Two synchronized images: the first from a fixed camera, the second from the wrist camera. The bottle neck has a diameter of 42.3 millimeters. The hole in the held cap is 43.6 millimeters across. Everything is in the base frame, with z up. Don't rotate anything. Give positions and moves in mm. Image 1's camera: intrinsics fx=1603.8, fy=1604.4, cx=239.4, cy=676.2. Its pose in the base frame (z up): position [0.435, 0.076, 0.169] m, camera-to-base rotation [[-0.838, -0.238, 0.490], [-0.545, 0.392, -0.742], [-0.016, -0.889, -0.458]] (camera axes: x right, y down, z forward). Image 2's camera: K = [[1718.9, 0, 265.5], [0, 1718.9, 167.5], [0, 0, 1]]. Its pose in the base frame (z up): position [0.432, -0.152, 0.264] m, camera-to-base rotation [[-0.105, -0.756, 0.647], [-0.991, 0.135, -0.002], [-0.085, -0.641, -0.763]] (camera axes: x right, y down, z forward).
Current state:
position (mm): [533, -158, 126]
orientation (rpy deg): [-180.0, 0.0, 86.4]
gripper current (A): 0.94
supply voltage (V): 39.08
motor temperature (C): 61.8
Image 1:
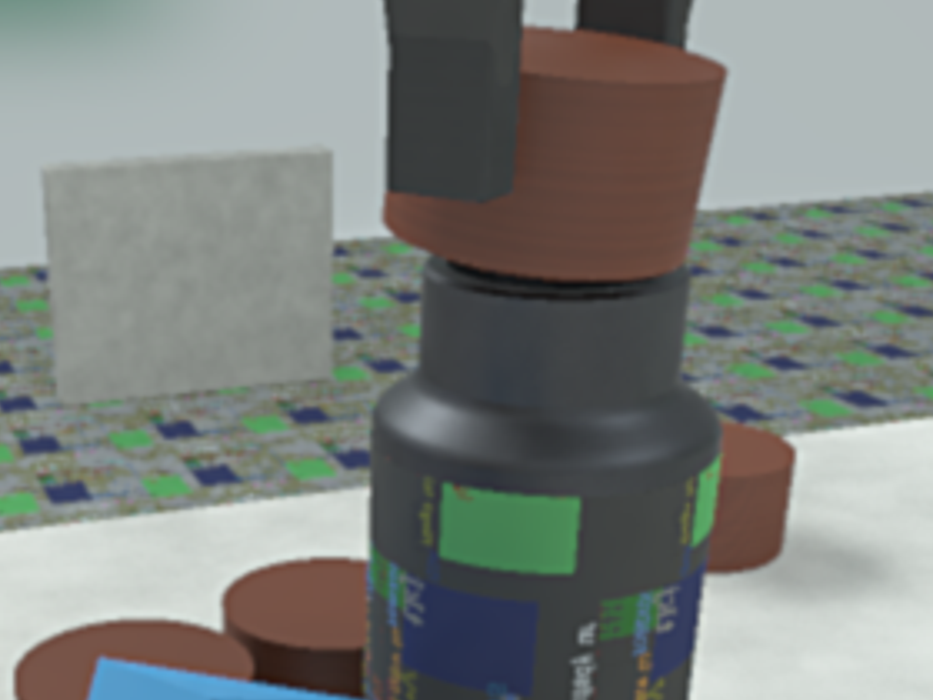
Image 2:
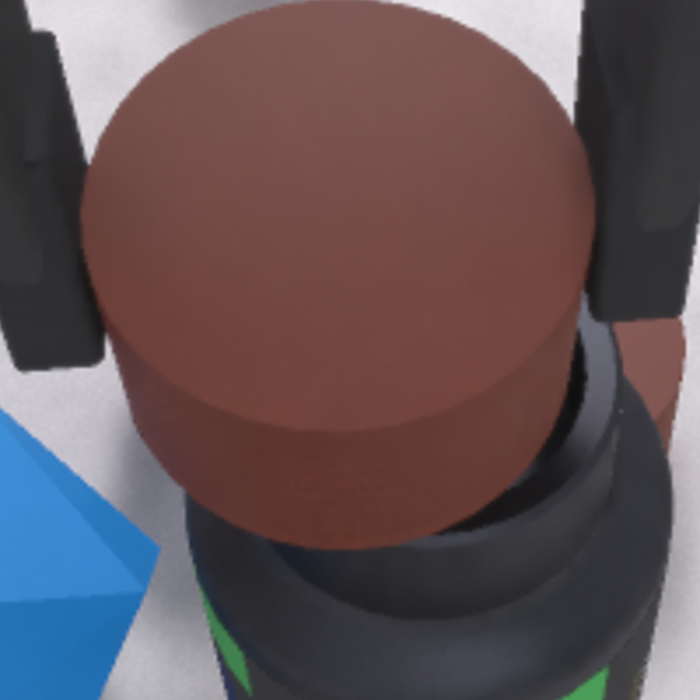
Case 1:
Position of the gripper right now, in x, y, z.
[533, -158, 126]

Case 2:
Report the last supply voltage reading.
39.08 V
